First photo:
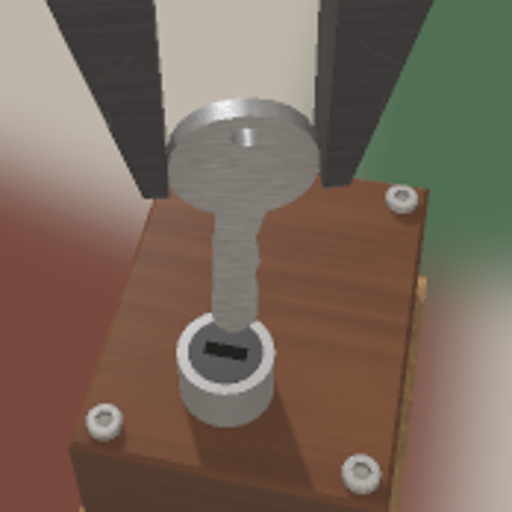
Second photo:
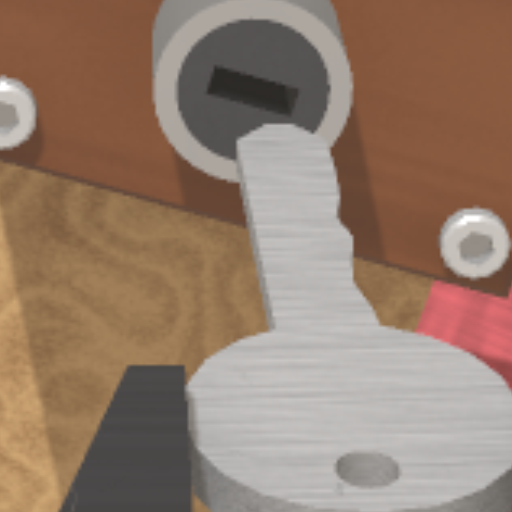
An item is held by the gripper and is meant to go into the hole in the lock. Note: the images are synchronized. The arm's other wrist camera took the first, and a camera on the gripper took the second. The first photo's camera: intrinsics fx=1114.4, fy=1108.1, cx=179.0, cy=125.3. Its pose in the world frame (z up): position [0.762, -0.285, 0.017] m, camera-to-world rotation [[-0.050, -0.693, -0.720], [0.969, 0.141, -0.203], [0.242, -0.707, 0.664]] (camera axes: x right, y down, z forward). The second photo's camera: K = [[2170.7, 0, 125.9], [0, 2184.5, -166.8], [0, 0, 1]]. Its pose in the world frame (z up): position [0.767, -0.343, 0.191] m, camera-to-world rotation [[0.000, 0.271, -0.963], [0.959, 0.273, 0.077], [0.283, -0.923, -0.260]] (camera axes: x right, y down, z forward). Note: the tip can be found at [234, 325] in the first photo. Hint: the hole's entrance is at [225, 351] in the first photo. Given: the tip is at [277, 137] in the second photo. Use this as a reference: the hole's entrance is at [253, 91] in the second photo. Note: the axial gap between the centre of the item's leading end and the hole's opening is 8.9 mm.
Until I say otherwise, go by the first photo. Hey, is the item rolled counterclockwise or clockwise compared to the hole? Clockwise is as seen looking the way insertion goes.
counterclockwise
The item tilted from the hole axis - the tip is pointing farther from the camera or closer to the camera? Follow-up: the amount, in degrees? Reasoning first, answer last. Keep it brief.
If it were straight, the item would be seen about 34° from end-on
It's seen about 32° from end-on
Its rear end leans 34 - 32 = 2° closer to the camera, so its tip points farther from the camera
So: 2 deg farther
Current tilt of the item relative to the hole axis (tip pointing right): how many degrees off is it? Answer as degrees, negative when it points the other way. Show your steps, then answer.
Tip at [234, 325]
50 mm back along its center line: [244, 133]
If it were straight, that would be at [228, 127]
The difference has a component of 14.9 px right
At about 7.11 px/mm, that's 14.9 / 7.11 = 2.1 mm
Its rear end leans asin(2.1 / 50) = 2° that way, so its tip points left
So: -2
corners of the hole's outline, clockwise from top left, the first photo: [206, 340], [248, 348], [245, 361], [202, 353]
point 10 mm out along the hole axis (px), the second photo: [259, 137]
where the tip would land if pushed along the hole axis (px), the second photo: [271, 96]
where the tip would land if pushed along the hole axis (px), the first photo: [234, 353]
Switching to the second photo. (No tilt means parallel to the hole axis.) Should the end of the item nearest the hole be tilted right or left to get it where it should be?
right
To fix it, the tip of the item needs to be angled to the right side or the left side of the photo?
It needs to be angled to the right side.
